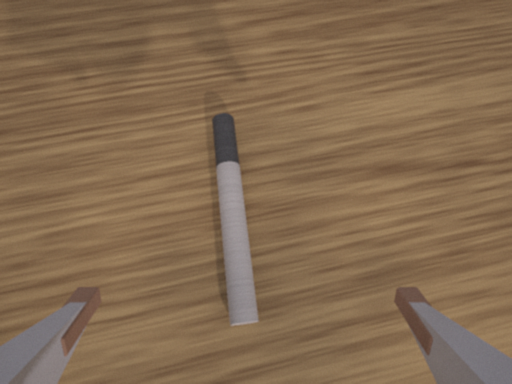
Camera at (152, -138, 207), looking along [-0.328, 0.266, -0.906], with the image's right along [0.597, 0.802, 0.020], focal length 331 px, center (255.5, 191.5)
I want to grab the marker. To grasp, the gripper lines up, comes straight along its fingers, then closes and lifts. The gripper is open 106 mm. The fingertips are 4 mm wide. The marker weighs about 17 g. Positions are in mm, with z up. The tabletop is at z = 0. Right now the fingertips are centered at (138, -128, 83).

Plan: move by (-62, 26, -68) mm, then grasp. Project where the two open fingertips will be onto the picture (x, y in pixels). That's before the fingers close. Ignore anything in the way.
(139, 202) and (308, 203)

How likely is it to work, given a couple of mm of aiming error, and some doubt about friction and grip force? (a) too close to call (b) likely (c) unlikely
a
